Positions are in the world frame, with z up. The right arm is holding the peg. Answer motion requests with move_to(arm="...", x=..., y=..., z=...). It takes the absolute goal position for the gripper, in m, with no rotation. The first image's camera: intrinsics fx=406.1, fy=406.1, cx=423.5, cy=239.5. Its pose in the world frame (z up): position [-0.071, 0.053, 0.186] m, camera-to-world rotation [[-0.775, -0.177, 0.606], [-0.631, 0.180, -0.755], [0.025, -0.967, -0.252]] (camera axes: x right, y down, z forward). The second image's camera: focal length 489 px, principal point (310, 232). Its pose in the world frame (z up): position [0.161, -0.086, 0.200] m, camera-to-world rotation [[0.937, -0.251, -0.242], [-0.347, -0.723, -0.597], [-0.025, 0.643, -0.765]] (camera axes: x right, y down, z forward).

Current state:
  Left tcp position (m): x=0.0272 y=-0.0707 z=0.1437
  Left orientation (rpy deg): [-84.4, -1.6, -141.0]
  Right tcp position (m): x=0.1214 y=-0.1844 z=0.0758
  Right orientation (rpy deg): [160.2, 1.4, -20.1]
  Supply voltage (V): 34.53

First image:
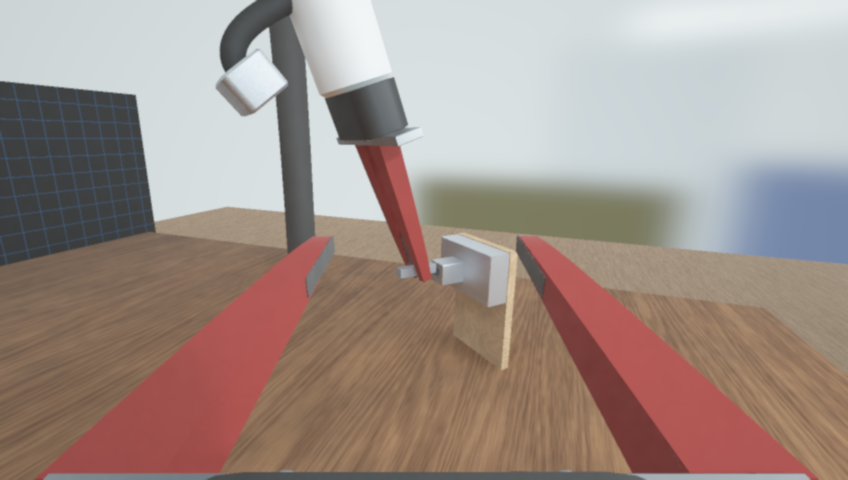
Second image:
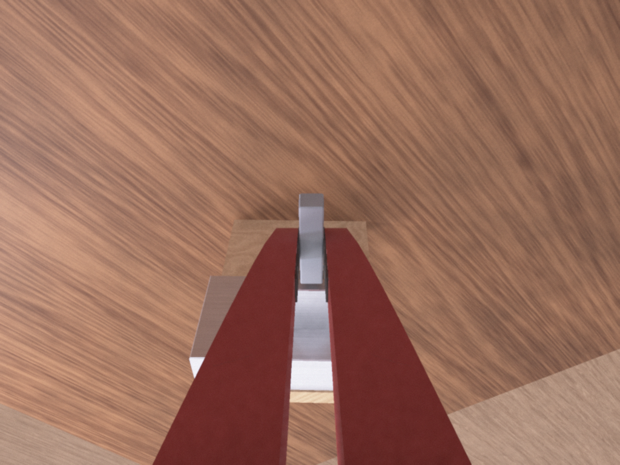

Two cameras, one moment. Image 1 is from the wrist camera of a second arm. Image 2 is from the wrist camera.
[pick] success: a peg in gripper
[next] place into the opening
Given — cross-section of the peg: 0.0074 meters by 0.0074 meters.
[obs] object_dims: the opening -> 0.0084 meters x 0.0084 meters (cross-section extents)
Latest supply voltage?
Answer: 34.53 V
